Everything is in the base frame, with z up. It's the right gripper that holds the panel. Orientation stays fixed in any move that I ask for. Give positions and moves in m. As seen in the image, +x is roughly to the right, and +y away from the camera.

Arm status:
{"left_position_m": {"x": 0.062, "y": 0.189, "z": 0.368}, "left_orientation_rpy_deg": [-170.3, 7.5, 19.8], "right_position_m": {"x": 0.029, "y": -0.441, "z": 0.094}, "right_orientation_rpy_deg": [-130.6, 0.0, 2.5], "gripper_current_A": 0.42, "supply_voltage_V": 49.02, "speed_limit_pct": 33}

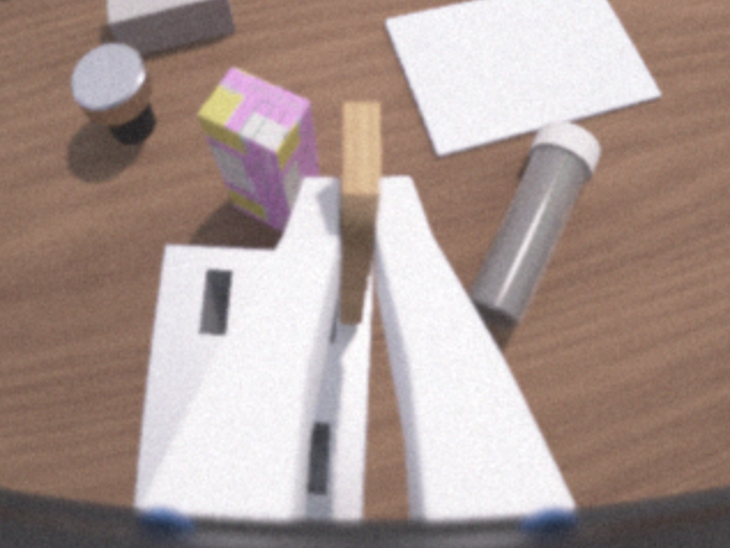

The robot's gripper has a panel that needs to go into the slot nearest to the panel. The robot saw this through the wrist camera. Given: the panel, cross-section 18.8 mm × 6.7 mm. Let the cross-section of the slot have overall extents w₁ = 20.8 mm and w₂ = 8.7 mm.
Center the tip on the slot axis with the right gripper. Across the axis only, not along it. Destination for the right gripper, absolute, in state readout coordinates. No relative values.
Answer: {"x": 0.021, "y": -0.445, "z": 0.094}

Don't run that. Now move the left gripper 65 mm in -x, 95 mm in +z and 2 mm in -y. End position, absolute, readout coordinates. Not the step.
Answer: {"x": -0.003, "y": 0.187, "z": 0.463}
